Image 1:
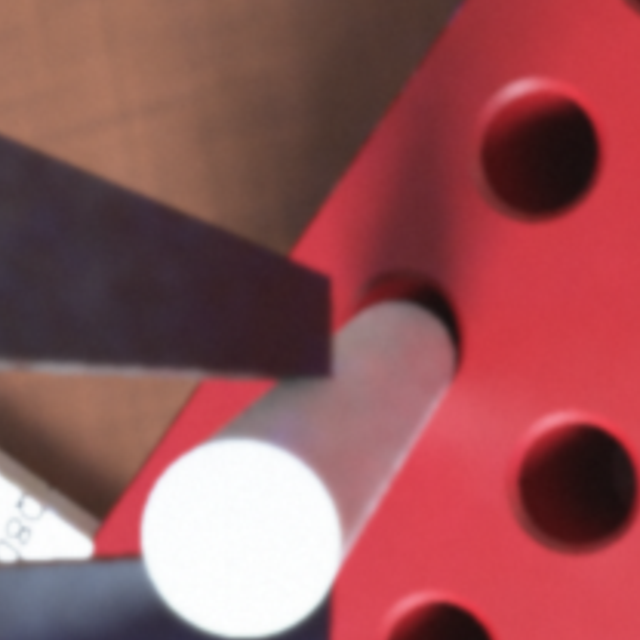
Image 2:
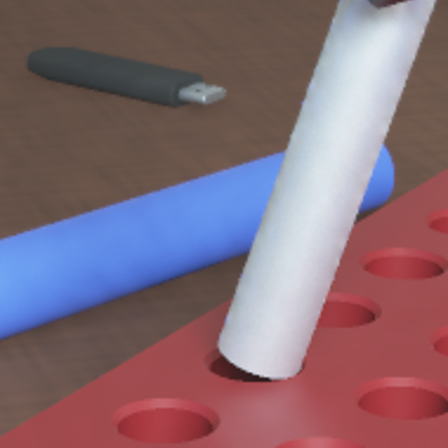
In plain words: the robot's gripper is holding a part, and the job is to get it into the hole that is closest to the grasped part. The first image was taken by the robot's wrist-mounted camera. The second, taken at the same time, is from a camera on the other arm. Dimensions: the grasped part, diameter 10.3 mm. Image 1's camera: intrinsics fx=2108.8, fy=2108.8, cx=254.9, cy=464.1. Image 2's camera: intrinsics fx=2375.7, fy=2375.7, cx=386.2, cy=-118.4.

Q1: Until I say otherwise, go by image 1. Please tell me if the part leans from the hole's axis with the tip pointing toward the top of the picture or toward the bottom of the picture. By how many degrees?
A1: up, 7°
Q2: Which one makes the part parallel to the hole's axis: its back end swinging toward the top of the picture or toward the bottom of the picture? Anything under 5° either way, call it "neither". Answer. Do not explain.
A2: up
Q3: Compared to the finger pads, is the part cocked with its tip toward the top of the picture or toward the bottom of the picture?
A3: up
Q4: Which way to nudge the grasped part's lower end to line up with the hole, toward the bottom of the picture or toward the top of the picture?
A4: up
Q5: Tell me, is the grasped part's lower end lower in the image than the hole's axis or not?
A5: yes
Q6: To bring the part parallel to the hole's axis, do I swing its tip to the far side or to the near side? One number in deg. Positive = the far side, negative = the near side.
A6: -16
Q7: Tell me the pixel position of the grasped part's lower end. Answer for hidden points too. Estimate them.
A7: x=395, y=361
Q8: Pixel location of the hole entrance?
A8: x=400, y=339
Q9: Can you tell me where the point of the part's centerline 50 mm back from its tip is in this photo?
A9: x=311, y=458
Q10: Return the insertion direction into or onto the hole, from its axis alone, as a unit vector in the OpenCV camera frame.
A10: [0.43, -0.04, 0.90]
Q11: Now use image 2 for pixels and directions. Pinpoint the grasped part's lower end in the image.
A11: x=259, y=354
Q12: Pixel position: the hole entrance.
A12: x=254, y=361
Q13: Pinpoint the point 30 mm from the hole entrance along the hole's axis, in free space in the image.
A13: x=262, y=121
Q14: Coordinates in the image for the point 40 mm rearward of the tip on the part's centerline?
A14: x=367, y=54
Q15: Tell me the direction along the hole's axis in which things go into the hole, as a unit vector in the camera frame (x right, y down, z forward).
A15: [-0.04, 0.98, 0.19]
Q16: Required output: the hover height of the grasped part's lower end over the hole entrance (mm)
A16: 1.7 mm
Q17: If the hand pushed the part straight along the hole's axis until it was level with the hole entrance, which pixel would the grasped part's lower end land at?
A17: x=258, y=367
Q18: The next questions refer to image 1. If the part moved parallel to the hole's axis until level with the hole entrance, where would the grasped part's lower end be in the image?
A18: x=402, y=361
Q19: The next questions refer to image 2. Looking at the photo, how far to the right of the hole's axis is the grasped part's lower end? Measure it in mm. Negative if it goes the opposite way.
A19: 0.5
